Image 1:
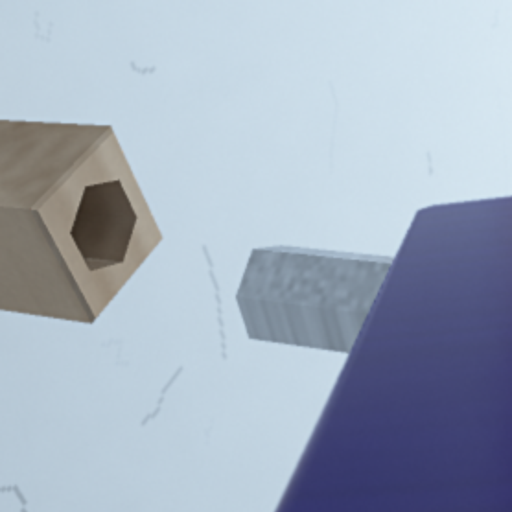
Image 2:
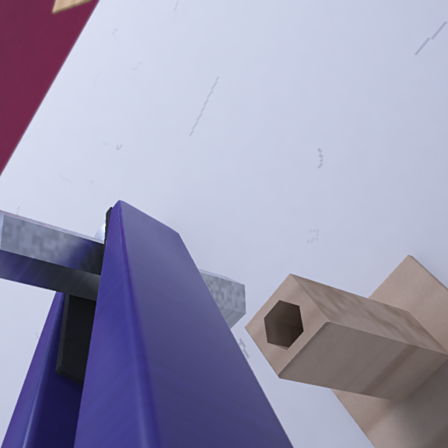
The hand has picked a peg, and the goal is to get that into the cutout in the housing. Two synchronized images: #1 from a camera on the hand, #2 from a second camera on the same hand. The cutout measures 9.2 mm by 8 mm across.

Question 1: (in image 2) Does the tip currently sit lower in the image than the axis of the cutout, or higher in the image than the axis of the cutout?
Higher
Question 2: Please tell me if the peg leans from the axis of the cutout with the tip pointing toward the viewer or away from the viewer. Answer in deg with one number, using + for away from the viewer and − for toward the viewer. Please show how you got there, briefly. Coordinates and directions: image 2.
If it were straight, the peg would be seen about 45° from end-on
It's seen about 45° from end-on
Its back end leans 45 - 45 = 0°
Final answer: 0
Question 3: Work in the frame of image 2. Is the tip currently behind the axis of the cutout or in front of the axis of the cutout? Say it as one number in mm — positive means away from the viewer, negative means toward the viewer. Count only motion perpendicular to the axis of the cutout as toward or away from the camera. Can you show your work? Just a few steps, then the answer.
Image 2: tip at (226, 303), cutout at (283, 324)
Image 1: tip at (265, 291), cutout at (104, 225)
Let g be the gap along the axis, d the offset away from image 2's camera, and s the offset downward in image 2
s ≈ -1.0 mm
In image 2 it looks 8.8 mm out along the axis: 0.65 g + 0.76 d = 8.8
In image 1 it looks 4.3 mm across the axis (down is positive): -0.97 d - 0.24 s = 4.3
Solving: g = 18.4 mm, d = -4.2 mm
Final answer: -4.2
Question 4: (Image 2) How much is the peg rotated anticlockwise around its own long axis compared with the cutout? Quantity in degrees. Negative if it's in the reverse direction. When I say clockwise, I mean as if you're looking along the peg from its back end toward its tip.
-6
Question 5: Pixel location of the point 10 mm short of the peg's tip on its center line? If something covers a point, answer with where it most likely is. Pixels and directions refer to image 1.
(367, 303)
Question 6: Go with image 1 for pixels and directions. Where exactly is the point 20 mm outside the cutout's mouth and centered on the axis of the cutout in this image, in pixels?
(285, 243)
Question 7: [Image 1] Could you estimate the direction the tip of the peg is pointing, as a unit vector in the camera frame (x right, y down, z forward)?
[-0.89, -0.08, 0.44]
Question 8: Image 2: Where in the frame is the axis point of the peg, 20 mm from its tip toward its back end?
(126, 276)
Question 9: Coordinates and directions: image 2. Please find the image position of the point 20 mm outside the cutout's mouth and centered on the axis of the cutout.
(200, 303)
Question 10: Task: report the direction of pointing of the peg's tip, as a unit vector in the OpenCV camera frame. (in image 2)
[0.83, 0.25, 0.51]
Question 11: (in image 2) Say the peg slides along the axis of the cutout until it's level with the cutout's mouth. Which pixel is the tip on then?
(303, 324)
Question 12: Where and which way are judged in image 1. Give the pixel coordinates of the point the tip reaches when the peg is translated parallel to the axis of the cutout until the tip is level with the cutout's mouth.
(99, 270)
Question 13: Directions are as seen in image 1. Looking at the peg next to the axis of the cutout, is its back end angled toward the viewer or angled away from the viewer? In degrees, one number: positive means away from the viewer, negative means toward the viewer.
0
